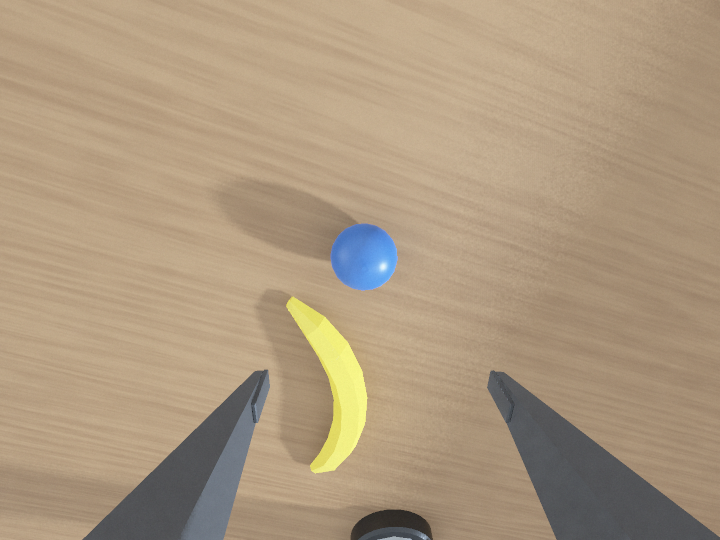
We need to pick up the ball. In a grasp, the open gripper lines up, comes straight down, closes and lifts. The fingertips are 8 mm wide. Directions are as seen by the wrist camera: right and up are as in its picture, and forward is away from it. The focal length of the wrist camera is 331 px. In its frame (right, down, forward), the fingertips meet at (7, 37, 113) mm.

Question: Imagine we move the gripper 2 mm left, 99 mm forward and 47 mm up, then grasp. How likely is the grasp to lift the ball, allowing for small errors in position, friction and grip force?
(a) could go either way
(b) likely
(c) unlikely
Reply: a

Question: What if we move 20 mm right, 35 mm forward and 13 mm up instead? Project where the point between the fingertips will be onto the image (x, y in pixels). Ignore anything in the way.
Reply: (420, 323)

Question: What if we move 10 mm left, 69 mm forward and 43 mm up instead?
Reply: (354, 259)

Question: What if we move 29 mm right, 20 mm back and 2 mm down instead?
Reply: (485, 408)

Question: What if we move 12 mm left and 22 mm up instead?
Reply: (344, 315)
